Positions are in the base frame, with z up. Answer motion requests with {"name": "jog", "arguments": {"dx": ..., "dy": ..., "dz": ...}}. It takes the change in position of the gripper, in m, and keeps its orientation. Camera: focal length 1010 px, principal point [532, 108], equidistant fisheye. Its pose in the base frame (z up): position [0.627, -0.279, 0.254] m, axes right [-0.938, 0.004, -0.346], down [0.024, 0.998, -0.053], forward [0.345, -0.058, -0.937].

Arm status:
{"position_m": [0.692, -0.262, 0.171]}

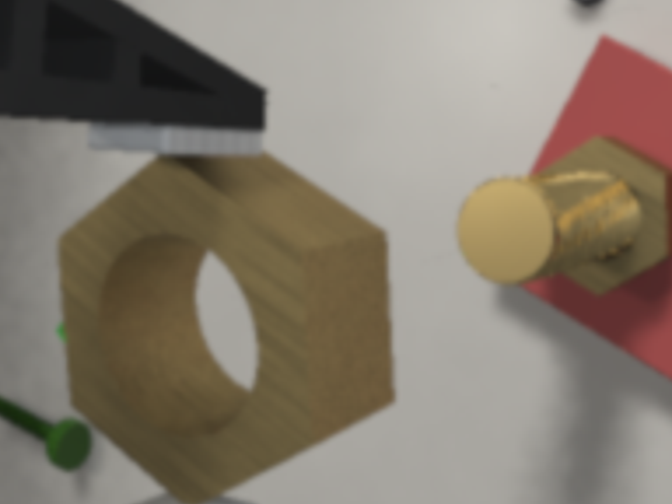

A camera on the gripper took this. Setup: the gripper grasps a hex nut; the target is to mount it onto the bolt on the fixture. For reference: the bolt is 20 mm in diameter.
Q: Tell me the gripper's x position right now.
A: 0.692
